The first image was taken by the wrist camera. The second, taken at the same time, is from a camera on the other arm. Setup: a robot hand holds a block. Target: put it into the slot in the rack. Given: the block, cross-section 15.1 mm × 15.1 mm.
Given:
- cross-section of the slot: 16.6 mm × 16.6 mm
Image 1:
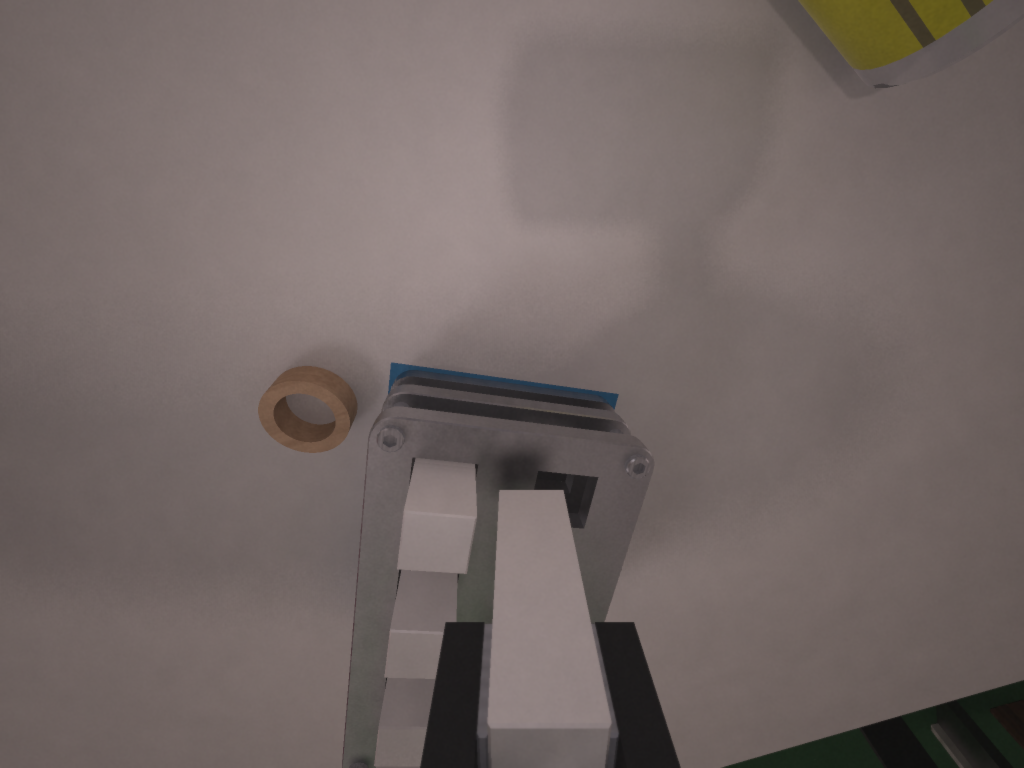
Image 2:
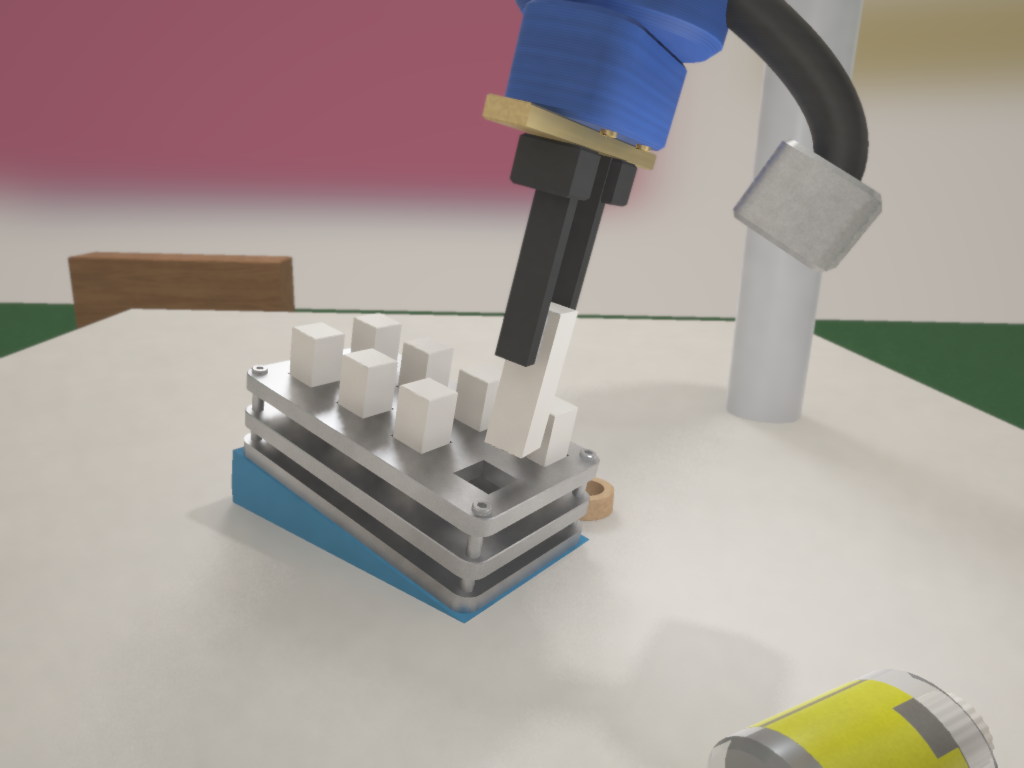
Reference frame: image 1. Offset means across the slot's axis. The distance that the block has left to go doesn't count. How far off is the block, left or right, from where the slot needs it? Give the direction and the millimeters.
8.7 mm left
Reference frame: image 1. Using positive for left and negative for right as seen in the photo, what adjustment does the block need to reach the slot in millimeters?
-8.7 mm
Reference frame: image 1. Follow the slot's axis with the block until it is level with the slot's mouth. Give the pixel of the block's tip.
[525, 492]
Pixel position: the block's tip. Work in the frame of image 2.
[512, 445]
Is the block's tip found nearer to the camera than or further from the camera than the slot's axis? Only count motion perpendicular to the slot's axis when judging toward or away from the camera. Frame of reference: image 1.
nearer
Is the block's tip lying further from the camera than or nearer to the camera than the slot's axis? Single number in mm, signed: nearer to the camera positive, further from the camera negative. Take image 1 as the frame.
5.8
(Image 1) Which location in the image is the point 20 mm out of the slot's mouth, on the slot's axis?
[580, 553]
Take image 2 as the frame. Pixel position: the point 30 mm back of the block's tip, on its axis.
[533, 367]
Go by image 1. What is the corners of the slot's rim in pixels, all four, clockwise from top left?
[538, 470], [598, 477], [584, 528], [526, 523]
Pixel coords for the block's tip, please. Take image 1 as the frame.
[530, 515]
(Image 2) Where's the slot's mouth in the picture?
[485, 476]
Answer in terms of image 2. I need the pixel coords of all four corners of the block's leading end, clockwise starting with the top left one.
[484, 442], [503, 433], [539, 448], [521, 459]
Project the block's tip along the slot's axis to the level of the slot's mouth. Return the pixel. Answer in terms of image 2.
[507, 469]
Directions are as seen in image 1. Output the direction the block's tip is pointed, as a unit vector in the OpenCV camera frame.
[0.00, -0.32, 0.95]
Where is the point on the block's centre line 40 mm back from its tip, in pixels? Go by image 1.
[541, 675]
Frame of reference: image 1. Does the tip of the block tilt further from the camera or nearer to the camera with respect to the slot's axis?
further
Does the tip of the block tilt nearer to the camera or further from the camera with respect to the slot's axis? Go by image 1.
further
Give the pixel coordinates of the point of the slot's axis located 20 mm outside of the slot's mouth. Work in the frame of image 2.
[495, 426]
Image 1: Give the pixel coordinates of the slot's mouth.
[561, 500]
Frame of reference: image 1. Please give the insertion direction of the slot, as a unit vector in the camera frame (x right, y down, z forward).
[-0.10, -0.33, 0.94]
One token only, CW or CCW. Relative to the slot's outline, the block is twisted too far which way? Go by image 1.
CCW
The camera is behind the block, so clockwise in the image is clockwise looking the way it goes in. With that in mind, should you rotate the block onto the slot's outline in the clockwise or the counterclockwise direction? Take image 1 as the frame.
Rotate it in the clockwise direction.
